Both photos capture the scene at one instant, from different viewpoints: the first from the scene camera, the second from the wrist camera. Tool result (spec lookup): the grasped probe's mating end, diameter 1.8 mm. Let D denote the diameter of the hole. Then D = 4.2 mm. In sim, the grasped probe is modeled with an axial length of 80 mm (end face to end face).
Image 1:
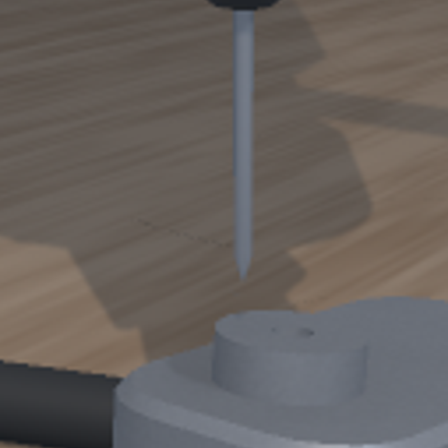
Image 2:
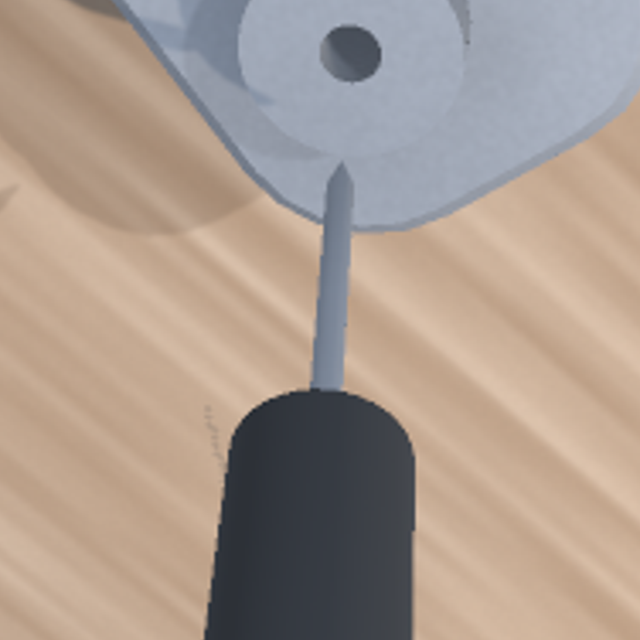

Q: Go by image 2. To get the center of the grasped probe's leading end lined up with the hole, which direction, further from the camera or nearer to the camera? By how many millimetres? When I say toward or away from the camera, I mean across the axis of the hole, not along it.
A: nearer, 5.4 mm

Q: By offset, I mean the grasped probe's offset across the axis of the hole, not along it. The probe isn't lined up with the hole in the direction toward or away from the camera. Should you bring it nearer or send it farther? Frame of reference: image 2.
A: Nearer

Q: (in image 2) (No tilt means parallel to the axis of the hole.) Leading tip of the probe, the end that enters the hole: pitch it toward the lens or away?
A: Away

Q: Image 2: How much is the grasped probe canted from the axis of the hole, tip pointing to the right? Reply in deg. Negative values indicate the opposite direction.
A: -7
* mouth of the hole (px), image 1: (292, 331)
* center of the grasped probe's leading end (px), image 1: (243, 279)
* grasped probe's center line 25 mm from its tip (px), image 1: (243, 26)
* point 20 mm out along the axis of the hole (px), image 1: (309, 131)
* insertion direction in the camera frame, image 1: [-0.08, 0.93, 0.35]
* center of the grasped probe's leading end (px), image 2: (341, 163)
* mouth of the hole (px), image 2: (350, 54)
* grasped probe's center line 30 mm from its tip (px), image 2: (320, 470)
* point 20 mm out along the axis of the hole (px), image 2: (308, 189)
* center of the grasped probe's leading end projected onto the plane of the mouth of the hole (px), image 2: (351, 129)
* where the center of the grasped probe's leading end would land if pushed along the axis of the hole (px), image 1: (239, 332)
